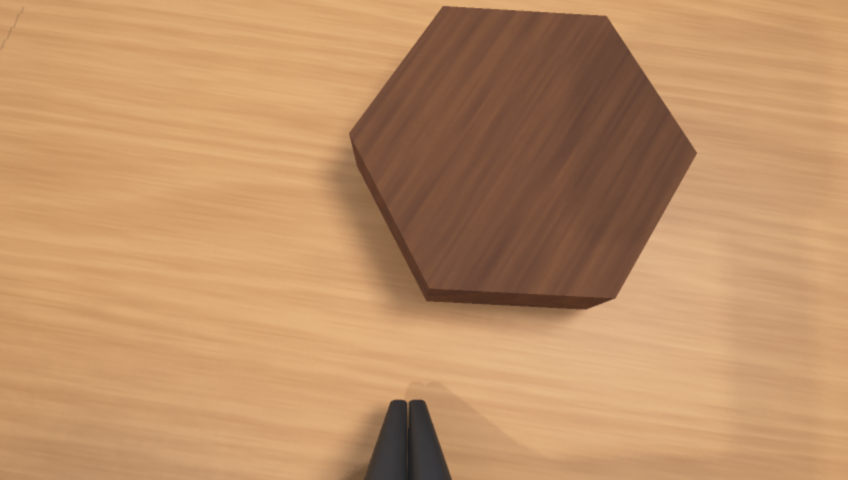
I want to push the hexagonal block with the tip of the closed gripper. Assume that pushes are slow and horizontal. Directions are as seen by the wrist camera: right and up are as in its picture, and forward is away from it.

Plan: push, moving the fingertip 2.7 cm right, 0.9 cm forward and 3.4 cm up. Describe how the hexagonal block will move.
It slides, and turns counterclockwise by about 10° (seen from above).
